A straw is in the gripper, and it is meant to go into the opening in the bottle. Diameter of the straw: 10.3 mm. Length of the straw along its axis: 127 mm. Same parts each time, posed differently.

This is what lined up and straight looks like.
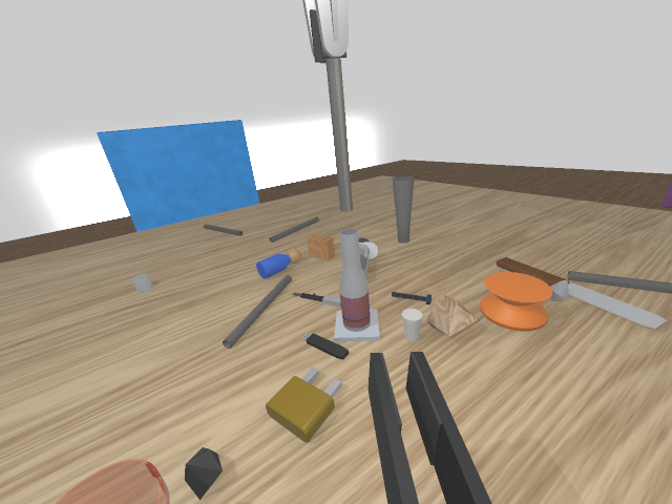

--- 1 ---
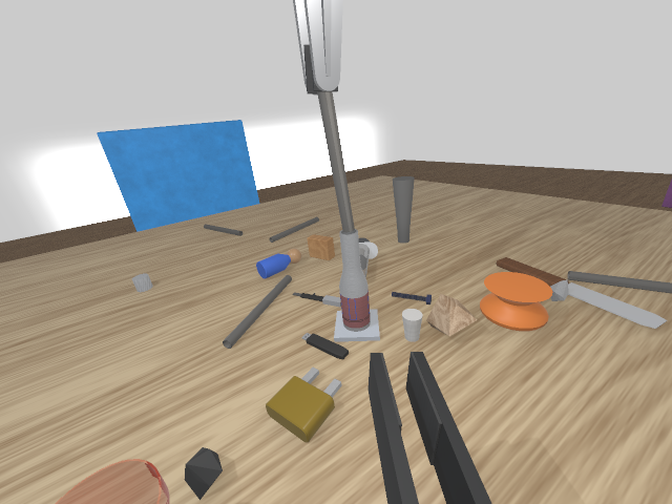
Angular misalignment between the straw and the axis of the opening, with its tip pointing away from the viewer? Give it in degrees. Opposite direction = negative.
3
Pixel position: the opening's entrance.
[348, 231]
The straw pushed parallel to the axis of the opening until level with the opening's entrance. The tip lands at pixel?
[348, 230]

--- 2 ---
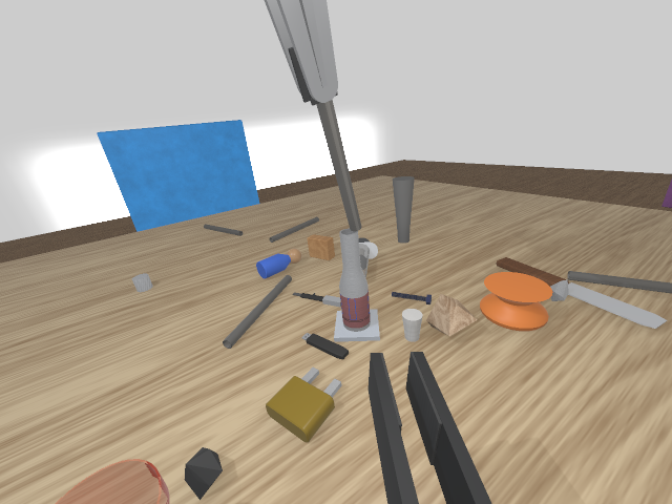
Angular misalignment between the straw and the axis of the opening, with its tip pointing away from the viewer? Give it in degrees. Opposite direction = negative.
19
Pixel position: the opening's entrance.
[348, 231]
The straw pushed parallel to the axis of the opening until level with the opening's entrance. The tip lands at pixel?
[355, 229]

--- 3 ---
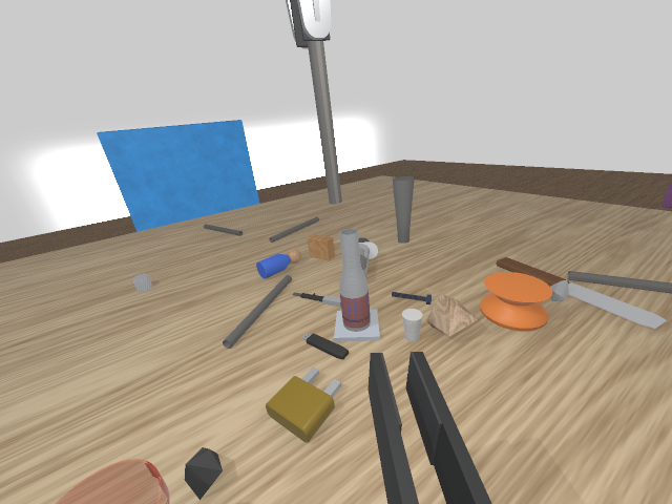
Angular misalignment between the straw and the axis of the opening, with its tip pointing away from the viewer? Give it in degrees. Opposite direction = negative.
3
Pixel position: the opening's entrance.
[348, 231]
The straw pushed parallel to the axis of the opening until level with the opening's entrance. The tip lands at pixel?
[339, 234]

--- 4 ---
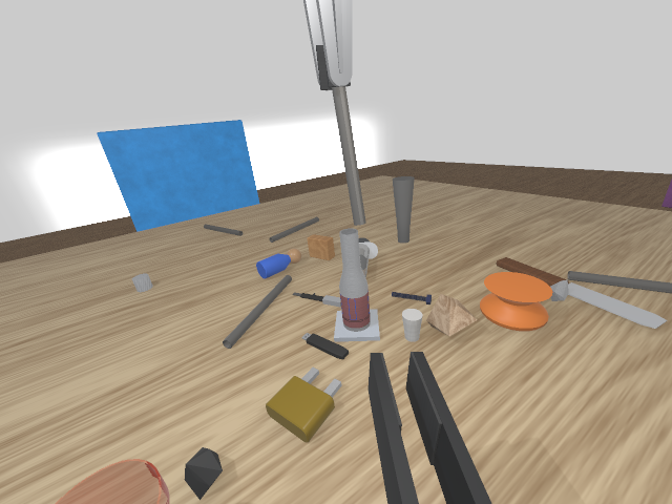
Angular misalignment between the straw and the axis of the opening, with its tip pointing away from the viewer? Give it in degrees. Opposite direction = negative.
-9
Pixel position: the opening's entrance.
[348, 231]
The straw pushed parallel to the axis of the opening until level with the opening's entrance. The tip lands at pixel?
[360, 230]

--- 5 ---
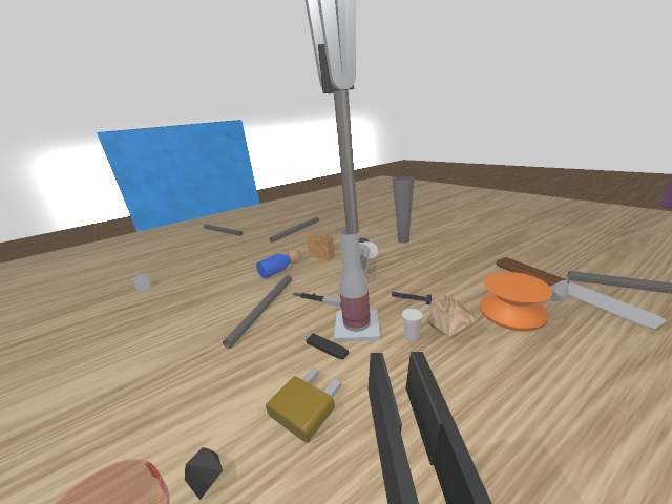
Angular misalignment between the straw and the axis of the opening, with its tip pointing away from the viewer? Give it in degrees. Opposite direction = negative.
0
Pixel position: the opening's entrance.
[348, 231]
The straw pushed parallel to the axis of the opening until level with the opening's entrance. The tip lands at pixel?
[352, 232]
